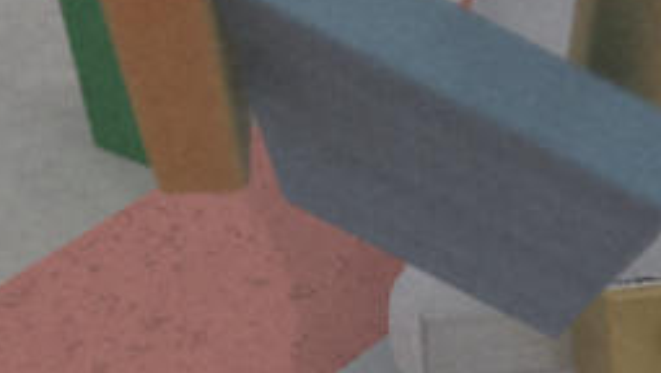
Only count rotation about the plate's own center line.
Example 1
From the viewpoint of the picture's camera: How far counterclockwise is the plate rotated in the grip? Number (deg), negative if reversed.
-28
